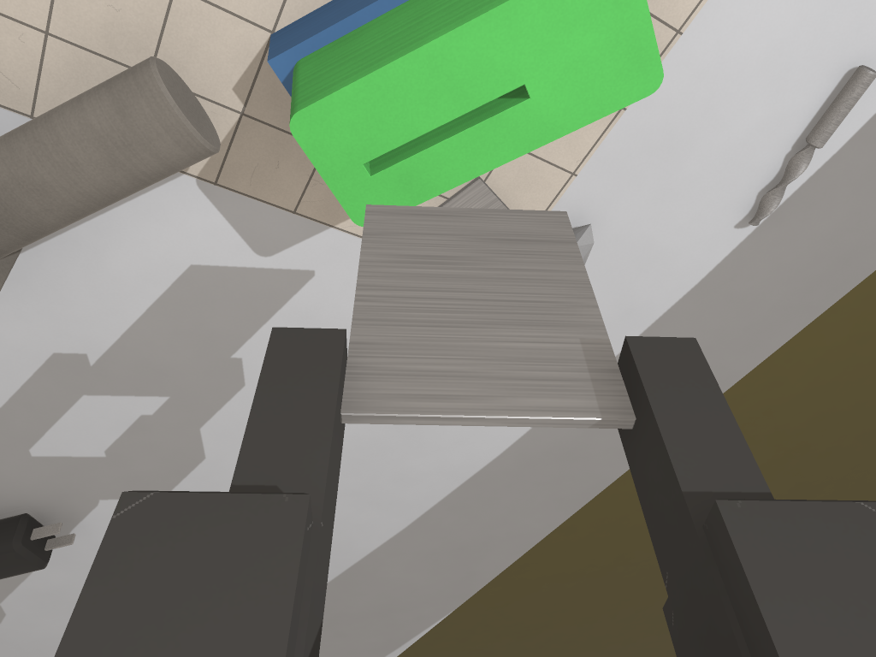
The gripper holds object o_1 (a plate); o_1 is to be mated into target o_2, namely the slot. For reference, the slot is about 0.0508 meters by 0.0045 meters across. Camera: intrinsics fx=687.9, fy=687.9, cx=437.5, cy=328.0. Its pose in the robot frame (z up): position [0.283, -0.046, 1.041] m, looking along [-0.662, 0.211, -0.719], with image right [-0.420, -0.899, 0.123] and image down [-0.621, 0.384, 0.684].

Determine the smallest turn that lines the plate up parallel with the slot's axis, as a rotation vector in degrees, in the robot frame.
[3, -7, 0]
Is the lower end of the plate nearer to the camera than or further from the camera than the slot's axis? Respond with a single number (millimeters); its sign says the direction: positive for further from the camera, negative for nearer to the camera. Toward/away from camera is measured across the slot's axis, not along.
+0.1
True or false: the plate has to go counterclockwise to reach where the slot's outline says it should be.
True.
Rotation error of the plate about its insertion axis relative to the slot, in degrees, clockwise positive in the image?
+28.2
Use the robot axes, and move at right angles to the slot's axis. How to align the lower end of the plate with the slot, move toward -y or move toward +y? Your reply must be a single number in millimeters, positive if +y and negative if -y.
0.0
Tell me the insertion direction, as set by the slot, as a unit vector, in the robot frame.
[0.00, 0.00, -1.00]
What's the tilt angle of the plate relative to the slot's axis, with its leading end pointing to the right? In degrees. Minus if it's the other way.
+4.5
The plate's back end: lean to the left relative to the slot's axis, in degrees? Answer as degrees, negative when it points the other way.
+4.5
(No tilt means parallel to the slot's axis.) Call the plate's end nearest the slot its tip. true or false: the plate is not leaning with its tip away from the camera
false
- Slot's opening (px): [444, 132]
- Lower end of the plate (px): [466, 211]
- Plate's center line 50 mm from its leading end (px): [480, 345]
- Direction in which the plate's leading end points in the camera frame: [-0.02, -0.63, 0.78]
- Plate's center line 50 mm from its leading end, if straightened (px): [506, 358]
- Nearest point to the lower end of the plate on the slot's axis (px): [466, 211]
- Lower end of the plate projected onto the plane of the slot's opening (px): [445, 132]
